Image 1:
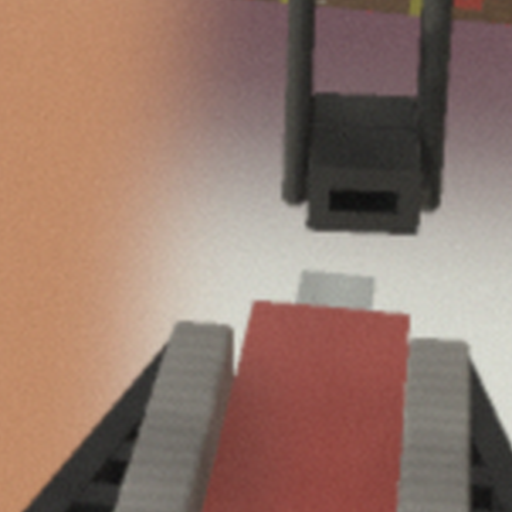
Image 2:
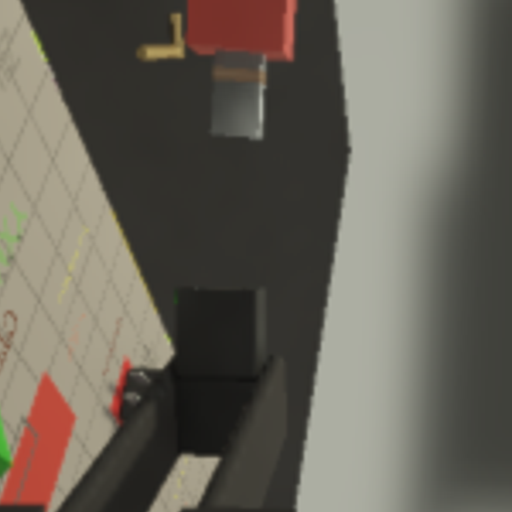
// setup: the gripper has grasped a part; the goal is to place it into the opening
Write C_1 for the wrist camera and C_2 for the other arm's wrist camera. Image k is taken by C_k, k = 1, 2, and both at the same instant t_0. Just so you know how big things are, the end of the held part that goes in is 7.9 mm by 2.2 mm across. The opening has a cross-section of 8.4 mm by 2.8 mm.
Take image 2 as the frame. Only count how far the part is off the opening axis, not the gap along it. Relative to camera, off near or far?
Near
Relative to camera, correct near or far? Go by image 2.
Far
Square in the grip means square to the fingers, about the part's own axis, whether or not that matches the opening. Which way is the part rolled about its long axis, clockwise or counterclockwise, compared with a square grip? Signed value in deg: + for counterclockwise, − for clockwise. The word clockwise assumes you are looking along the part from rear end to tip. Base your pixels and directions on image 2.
-1
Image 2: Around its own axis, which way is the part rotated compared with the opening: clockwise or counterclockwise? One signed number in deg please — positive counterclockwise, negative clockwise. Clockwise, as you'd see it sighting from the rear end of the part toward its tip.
-1
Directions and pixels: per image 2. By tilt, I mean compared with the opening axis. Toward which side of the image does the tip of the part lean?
Left
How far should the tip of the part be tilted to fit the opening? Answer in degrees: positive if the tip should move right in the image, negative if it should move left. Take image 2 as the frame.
+3°
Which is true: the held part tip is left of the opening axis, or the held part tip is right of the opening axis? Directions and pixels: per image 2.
right
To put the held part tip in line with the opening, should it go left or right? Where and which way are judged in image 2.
left
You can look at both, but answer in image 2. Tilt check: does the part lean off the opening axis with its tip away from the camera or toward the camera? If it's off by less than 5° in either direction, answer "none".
none
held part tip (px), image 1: (337, 282)
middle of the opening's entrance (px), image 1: (364, 201)
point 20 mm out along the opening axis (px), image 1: (364, 268)
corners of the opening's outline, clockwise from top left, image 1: (329, 188), (400, 192), (398, 214), (328, 211)
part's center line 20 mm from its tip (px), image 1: (325, 368)
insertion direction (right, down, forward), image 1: [0.01, -0.53, 0.85]
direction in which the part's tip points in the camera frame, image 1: [0.06, -0.54, 0.84]
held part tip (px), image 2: (235, 137)
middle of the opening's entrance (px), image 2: (220, 288)
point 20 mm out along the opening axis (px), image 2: (219, 169)
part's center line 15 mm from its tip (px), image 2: (240, 44)
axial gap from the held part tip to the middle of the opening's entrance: 25.3 mm
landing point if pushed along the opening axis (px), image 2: (236, 288)
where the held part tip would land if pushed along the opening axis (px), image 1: (339, 196)
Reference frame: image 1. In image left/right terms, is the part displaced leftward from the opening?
Yes
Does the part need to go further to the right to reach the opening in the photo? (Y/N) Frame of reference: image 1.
Y
